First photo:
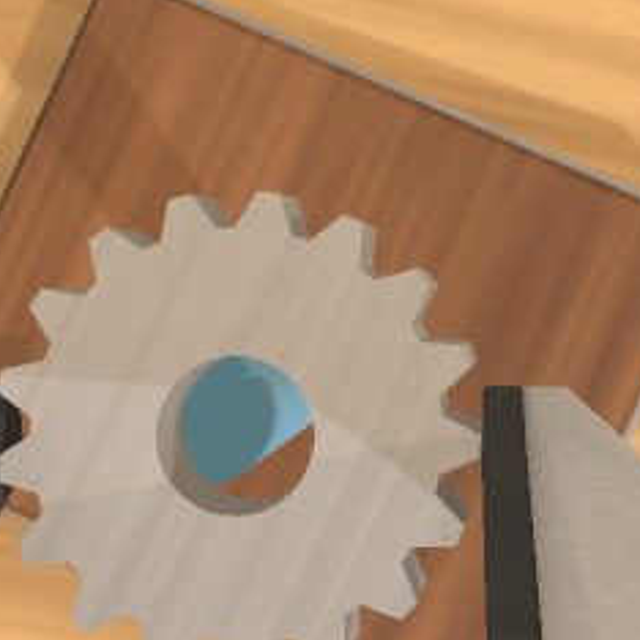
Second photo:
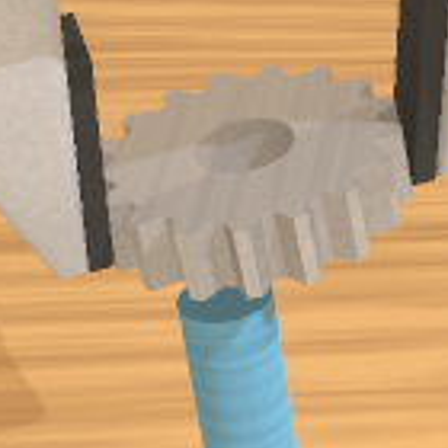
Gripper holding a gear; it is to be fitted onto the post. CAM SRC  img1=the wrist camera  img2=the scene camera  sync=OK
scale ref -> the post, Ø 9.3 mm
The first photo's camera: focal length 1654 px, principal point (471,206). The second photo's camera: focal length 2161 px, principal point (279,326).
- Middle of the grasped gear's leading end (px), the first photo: (256,424)
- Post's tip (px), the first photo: (204,417)
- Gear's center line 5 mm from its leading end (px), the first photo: (241,432)
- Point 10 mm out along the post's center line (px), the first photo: (180,426)
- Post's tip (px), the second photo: (224,296)
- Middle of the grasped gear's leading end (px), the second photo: (258,209)
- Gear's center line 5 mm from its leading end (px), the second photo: (248,164)
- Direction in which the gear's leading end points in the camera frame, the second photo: [0.18, 0.80, 0.57]
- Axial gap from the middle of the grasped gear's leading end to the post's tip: 8.2 mm
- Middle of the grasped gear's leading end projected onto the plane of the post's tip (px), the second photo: (269,283)
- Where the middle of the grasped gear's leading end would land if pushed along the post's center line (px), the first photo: (270,417)
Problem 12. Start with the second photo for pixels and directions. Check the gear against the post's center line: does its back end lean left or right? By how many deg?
Left, 3.1 degrees
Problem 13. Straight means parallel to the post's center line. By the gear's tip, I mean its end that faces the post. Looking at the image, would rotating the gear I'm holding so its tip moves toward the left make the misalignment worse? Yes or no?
No
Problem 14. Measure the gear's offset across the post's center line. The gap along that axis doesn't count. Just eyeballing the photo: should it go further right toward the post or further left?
It should go further left.
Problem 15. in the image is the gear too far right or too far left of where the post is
too far right
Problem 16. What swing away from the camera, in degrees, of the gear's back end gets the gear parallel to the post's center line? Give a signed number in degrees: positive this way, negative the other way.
2.2
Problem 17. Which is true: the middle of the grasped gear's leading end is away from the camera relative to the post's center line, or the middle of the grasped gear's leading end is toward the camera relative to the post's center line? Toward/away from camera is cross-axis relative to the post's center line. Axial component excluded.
Away
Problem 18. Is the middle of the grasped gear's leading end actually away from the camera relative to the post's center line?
Yes
